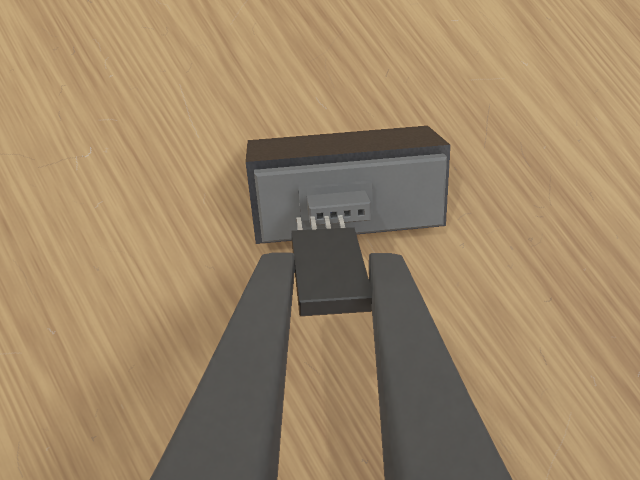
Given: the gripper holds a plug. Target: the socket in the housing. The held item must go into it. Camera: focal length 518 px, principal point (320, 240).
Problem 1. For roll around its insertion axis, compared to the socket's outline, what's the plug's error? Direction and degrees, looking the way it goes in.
Clockwise 3°
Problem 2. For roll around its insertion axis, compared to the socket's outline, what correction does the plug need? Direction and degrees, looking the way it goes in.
Counterclockwise 3°
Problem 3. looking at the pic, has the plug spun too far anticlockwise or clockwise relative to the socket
clockwise
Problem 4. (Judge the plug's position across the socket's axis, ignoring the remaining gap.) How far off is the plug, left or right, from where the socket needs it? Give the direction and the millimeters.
5.4 mm left
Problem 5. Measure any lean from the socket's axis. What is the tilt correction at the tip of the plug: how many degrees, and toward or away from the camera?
10° away from the camera
